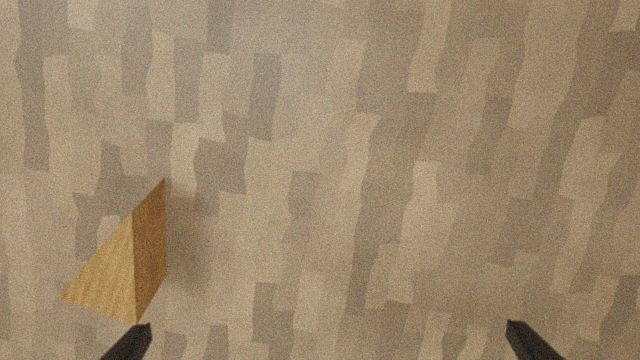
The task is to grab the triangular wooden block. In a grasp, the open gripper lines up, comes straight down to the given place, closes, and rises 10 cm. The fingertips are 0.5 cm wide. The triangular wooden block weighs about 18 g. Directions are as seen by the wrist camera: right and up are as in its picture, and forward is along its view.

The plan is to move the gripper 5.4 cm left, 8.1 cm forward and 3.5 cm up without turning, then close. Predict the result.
It slips out as the fingers close.
